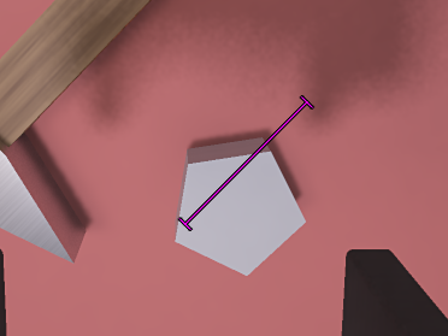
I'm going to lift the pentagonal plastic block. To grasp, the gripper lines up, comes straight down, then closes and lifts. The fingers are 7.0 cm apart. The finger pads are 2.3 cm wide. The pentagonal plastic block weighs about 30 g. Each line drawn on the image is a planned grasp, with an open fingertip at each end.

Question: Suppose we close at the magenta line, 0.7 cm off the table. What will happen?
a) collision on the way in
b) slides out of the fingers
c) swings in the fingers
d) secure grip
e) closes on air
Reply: a
